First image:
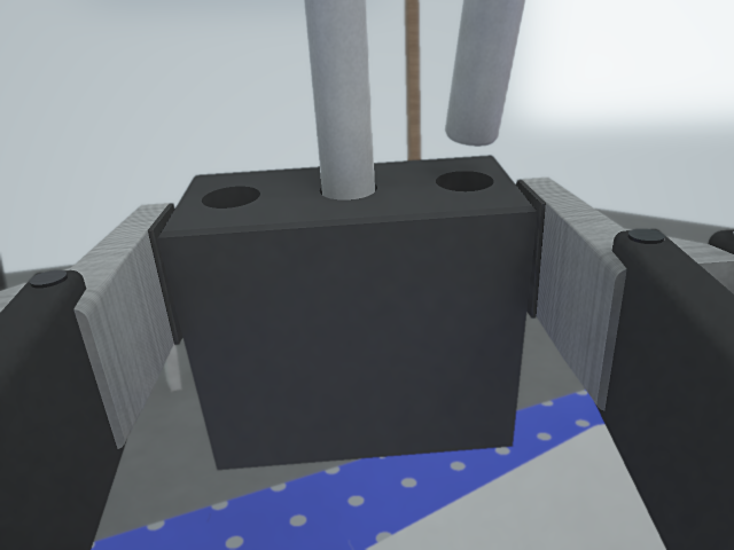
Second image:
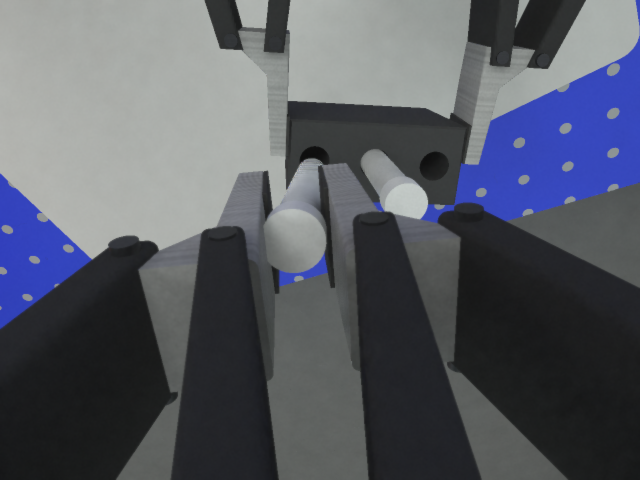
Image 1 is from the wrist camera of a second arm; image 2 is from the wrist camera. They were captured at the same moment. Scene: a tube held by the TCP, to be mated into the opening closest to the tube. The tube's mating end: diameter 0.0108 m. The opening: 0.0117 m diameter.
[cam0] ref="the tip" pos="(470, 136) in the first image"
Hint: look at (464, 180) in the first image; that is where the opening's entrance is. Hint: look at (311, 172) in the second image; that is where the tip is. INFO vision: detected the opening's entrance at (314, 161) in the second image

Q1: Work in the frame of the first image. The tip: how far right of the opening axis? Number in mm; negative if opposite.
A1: 0.9
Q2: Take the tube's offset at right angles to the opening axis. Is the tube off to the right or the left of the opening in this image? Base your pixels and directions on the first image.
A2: The right
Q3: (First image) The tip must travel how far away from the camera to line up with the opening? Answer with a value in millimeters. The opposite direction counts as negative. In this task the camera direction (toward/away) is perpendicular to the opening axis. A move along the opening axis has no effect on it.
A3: -2.6
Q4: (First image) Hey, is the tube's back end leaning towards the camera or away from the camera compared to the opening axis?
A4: Towards
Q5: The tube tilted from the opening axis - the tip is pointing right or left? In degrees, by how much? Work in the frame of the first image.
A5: 7 degrees left
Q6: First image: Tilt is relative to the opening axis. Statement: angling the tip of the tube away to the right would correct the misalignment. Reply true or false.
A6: true
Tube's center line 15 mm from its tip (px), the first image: (484, 59)
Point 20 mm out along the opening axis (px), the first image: (468, 79)
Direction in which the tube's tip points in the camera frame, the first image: [-0.06, 0.82, 0.57]
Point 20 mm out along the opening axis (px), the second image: (318, 174)
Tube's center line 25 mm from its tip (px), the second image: (308, 183)
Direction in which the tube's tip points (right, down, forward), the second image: [0.02, -0.27, 0.96]
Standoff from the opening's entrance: 8.3 mm
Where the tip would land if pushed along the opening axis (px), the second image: (310, 167)
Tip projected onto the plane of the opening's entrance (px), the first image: (469, 176)
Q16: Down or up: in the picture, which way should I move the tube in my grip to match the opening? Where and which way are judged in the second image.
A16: up
